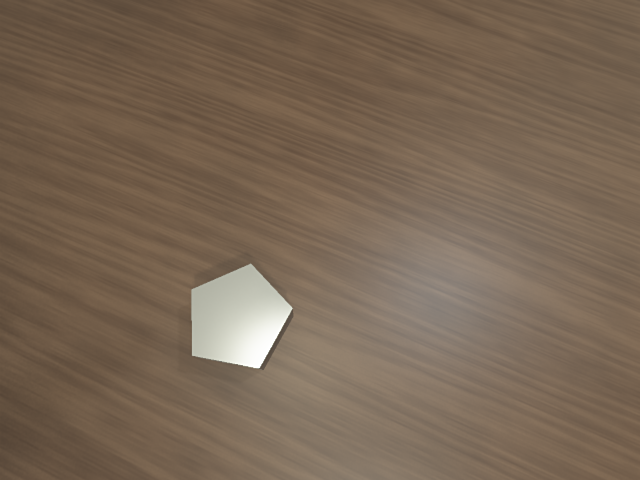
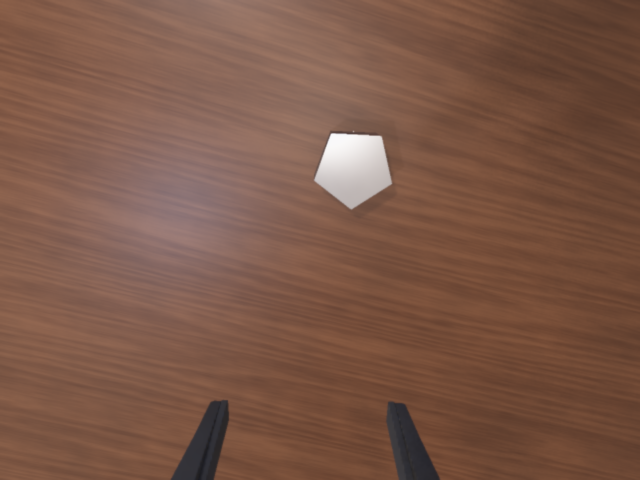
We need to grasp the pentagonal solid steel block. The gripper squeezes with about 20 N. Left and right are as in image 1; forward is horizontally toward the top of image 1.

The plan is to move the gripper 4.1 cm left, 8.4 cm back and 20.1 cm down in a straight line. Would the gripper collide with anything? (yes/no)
yes
